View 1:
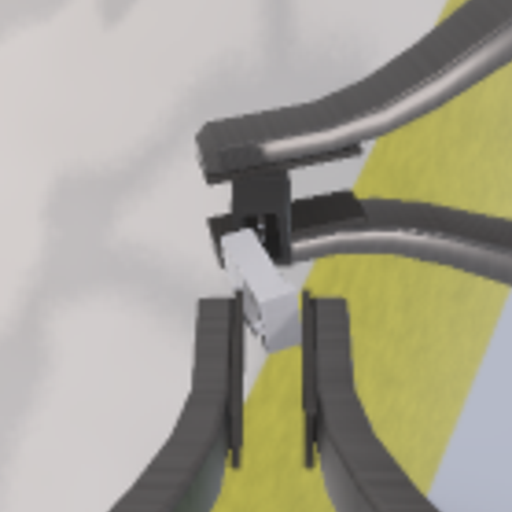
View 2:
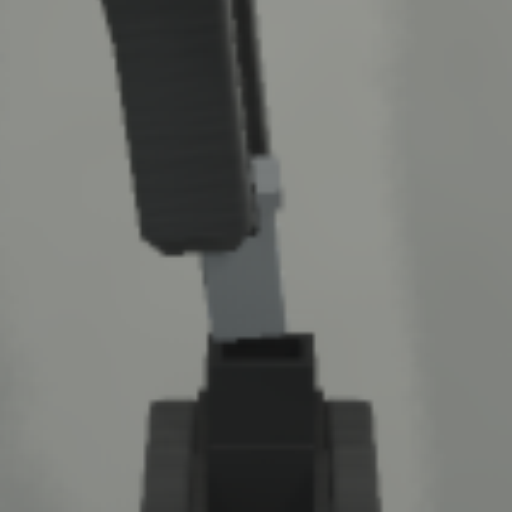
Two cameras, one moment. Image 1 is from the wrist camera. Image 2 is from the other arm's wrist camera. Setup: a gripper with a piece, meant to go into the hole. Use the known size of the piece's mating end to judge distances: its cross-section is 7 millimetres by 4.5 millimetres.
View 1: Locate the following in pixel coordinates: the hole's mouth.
[262, 238]
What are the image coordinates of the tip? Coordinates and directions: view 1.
[238, 251]
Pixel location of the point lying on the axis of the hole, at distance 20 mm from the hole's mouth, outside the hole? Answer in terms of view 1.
[260, 320]
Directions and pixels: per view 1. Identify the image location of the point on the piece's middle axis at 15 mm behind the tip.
[276, 313]
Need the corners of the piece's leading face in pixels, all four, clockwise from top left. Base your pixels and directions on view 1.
[219, 236], [250, 226], [257, 267], [227, 277]
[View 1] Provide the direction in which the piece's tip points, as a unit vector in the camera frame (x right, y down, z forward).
[-0.36, -0.50, 0.79]
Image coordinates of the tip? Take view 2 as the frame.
[248, 323]
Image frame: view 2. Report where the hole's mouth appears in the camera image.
[260, 349]
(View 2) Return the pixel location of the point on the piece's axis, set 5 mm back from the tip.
[243, 283]
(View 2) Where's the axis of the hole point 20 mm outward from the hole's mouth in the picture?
[260, 138]
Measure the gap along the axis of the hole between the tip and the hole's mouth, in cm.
0.1 cm
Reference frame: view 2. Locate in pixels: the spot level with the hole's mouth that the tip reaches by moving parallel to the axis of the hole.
[248, 334]
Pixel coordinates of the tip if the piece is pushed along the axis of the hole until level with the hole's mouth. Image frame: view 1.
[239, 247]
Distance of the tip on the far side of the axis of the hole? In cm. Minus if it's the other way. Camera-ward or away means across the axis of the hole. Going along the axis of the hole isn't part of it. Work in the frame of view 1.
+0.2
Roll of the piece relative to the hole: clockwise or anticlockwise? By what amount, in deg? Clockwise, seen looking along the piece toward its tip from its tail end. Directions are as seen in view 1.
anticlockwise, 2°
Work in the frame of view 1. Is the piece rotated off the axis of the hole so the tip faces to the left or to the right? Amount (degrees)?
left, 20°
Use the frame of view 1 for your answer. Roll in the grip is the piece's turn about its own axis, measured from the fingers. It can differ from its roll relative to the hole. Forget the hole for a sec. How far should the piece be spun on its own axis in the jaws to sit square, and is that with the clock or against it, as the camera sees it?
8 degrees with the clock
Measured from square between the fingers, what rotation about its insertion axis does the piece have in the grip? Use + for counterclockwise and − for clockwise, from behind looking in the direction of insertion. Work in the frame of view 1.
8°
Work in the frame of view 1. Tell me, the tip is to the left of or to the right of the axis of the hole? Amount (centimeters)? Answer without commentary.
left, 0.3 cm
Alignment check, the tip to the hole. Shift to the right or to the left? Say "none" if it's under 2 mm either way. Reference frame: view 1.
right
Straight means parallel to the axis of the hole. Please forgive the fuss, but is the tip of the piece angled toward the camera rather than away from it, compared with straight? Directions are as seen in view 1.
Yes
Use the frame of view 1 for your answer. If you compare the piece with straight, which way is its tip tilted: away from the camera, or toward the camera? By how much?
Toward the camera, 2 degrees
